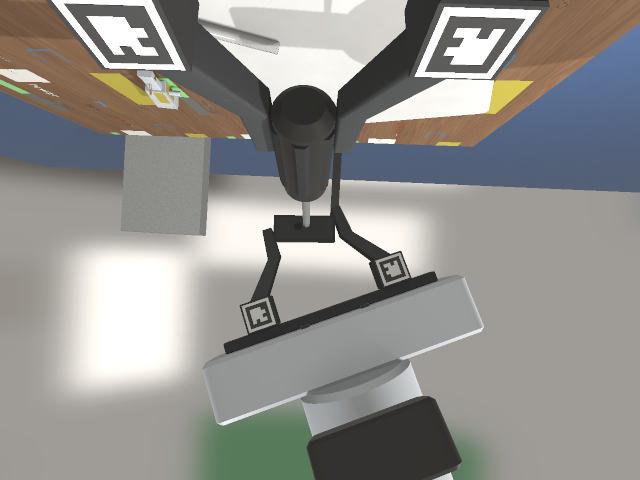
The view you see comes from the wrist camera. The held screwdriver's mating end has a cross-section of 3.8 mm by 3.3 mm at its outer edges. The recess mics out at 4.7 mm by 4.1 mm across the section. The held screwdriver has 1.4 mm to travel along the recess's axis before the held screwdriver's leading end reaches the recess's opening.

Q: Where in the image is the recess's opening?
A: [298, 225]
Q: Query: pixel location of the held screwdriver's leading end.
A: [306, 224]
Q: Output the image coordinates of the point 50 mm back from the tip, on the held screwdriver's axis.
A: [305, 190]
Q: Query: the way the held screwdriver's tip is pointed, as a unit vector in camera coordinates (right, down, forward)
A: [-0.03, 0.24, 0.97]
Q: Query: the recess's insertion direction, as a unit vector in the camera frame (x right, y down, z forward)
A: [-0.02, 0.04, 1.00]
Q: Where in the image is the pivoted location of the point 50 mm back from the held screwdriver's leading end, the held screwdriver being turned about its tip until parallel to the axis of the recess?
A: [304, 213]
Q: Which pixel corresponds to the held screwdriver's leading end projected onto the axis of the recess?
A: [297, 225]
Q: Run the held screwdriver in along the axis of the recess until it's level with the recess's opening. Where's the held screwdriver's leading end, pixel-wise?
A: [306, 224]
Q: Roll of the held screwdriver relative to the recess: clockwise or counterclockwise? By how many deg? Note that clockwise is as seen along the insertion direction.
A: Hard to tell from this view: somewhere between 13.0° clockwise and 22.0° counterclockwise. A closer look or another angle would help.
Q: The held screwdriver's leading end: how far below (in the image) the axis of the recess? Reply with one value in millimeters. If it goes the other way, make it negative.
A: -1
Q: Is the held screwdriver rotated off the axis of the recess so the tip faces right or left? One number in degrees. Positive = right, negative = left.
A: -0.7
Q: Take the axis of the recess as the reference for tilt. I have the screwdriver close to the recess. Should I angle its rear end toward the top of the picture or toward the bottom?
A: Bottom
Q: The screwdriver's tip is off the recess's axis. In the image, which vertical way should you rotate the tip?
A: Up
